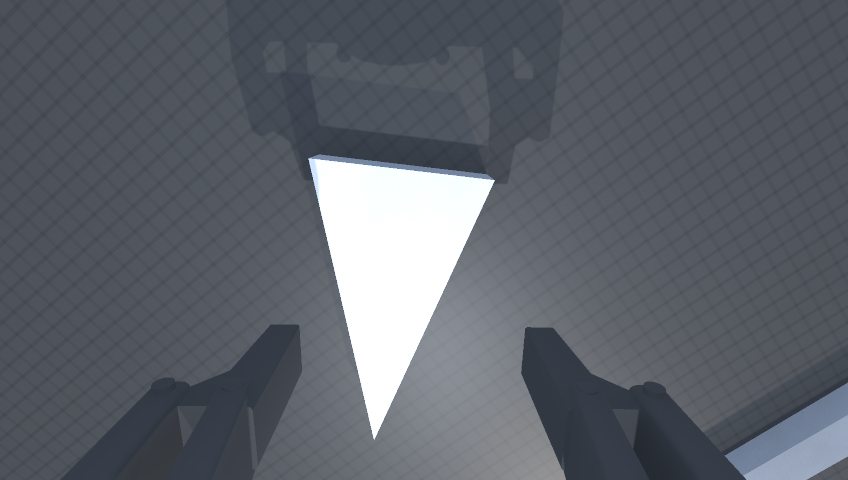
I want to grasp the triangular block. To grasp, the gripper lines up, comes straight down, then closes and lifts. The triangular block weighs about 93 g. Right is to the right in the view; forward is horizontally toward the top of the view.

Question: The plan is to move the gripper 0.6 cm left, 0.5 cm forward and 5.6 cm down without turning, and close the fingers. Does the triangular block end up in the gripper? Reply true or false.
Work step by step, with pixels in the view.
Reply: Open fingertips: (319, 271) and (478, 273)
Their height above the table: 2.4 cm
Way in: clear.
Between the pads: nothing. They close 0.3 cm short of it.
Answer: false
